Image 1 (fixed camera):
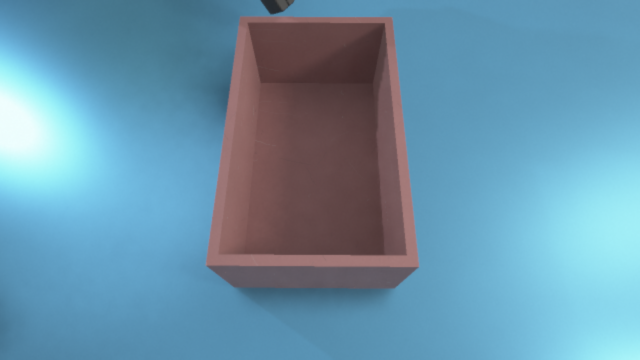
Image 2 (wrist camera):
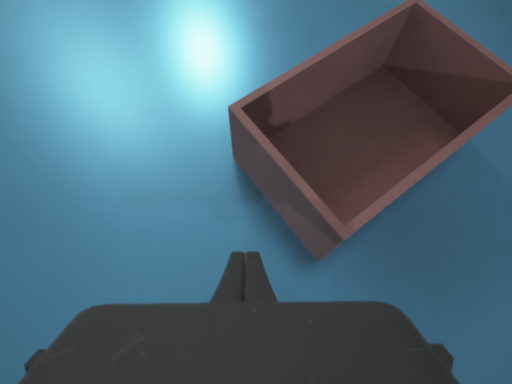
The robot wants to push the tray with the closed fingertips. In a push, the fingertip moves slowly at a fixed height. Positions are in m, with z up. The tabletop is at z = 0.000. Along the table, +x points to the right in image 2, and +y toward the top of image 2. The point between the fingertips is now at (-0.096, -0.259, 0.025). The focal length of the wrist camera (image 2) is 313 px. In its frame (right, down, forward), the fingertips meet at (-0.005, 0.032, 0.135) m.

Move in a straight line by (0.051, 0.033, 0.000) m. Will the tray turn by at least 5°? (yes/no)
yes
